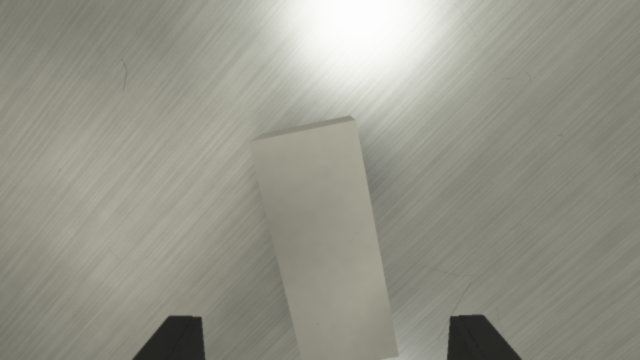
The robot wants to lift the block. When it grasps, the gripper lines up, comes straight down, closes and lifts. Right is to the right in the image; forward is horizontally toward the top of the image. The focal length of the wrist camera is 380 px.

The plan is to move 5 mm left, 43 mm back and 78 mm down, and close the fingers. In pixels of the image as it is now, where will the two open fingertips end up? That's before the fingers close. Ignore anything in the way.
[250, 323] and [378, 323]

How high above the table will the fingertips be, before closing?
9 mm

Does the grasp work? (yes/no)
no

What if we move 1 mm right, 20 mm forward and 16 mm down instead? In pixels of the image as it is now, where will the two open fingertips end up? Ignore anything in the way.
[221, 251] and [436, 249]

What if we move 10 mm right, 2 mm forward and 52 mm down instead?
[271, 259] and [430, 258]
